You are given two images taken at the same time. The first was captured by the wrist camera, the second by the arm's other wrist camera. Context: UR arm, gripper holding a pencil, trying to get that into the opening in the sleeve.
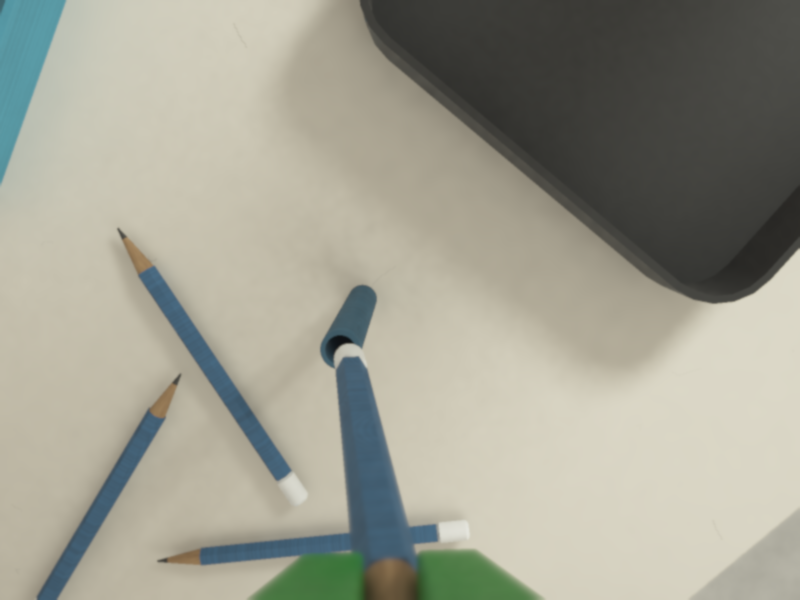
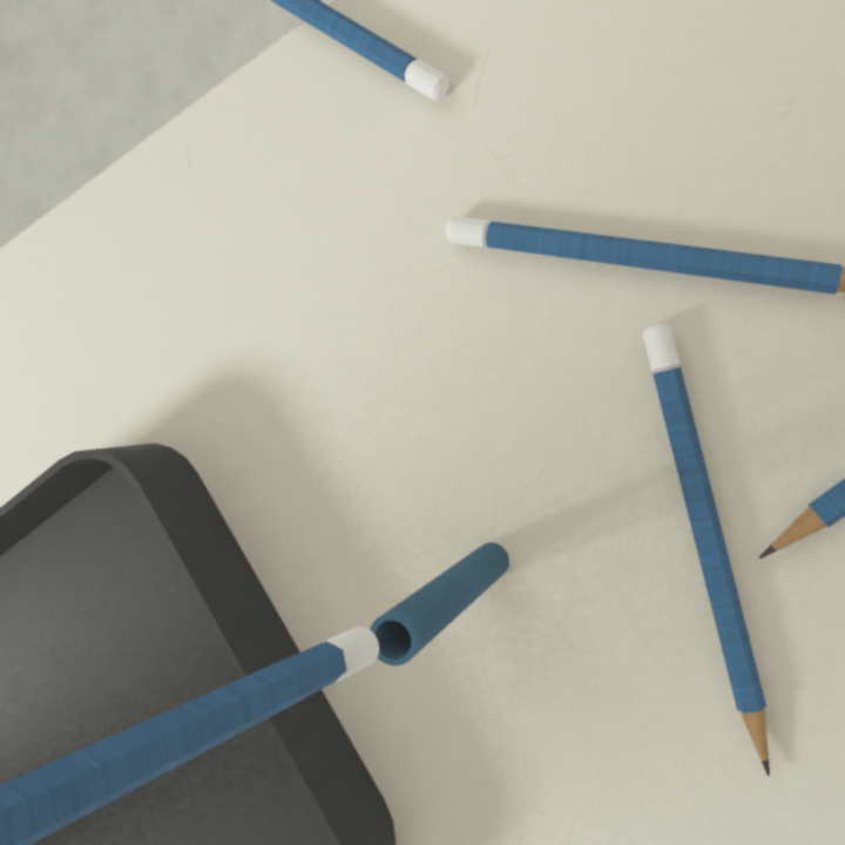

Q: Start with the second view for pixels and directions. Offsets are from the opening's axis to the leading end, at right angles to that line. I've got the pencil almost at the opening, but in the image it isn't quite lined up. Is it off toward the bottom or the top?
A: top

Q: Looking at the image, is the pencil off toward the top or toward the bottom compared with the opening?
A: It's off toward the top of the image.
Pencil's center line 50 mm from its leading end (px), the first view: [361, 427]
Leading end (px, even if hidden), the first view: [349, 357]
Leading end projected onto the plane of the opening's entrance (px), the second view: [379, 633]
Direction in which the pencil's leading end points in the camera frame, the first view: [-0.12, -0.16, 0.98]
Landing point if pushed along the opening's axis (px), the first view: [351, 350]
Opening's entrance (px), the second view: [392, 639]

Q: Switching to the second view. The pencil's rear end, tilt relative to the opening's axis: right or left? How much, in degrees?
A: Left, 7.3°

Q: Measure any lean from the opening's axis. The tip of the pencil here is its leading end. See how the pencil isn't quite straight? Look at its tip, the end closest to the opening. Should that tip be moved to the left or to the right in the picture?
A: Left

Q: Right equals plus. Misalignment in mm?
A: -2.7 mm

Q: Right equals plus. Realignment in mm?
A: 2.7 mm
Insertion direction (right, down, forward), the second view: [0.33, -0.04, 0.94]
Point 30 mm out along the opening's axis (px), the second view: [323, 695]
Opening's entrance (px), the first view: [340, 349]

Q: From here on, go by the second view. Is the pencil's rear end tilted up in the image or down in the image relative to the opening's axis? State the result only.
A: Up

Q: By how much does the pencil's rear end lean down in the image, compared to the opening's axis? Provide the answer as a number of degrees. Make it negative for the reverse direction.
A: -1.9
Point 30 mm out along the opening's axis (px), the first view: [325, 384]
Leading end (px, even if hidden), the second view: [364, 644]
